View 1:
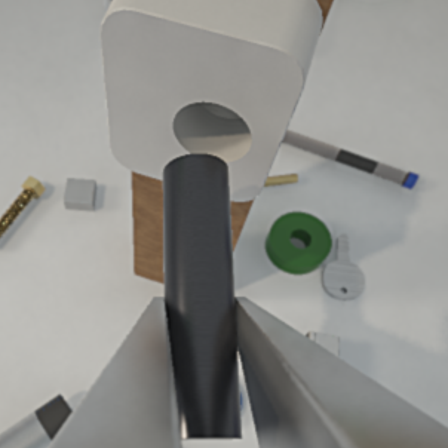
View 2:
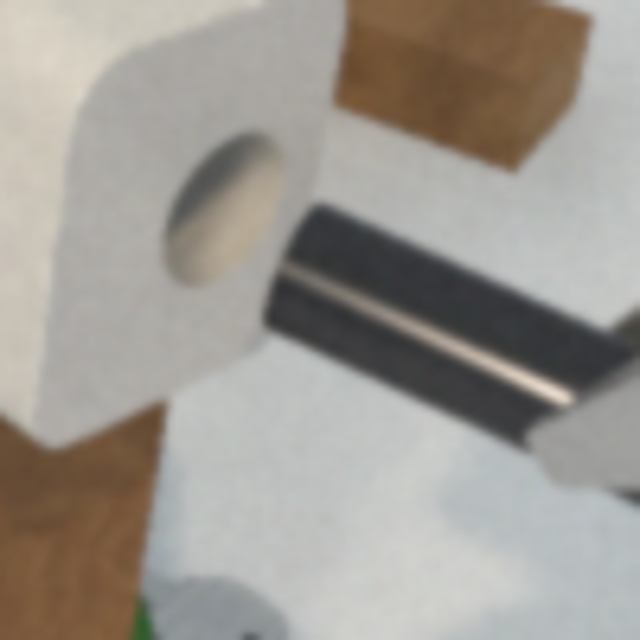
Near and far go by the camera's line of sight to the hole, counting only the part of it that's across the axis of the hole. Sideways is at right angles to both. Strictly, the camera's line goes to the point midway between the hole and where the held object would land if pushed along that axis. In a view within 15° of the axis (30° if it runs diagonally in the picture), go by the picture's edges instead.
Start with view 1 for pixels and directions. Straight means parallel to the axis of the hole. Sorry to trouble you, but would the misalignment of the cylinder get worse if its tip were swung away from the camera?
No
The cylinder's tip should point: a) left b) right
b
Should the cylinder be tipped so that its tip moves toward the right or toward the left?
Its tip should move toward the right.
